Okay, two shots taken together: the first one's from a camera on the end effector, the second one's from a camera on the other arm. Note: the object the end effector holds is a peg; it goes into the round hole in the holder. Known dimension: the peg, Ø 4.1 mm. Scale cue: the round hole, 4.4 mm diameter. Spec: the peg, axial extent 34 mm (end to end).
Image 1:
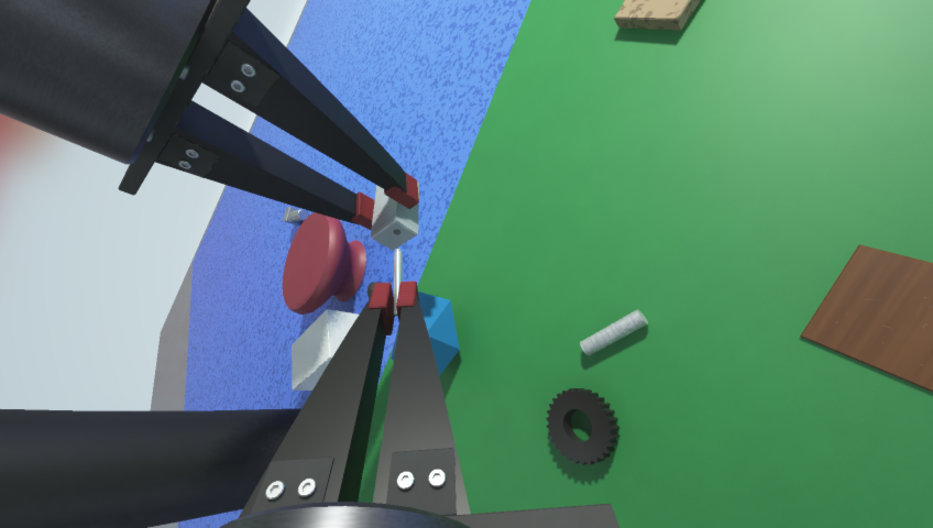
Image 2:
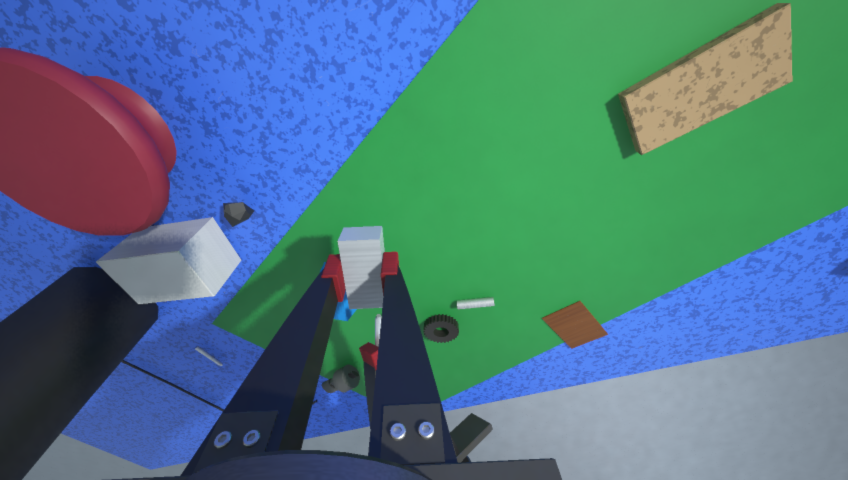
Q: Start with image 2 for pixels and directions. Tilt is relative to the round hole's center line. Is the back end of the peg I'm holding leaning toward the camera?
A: No.
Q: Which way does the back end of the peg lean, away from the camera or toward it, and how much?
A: Away from the camera, 10 degrees.
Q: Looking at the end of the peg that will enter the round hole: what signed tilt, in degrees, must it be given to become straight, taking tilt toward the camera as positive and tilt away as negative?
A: -10°
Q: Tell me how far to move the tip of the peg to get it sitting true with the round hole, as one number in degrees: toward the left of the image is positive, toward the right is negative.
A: 6°
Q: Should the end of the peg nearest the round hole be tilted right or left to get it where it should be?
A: left
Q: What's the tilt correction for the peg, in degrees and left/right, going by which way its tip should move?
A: 6° left
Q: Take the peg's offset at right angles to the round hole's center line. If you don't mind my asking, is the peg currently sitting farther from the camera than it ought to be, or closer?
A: farther
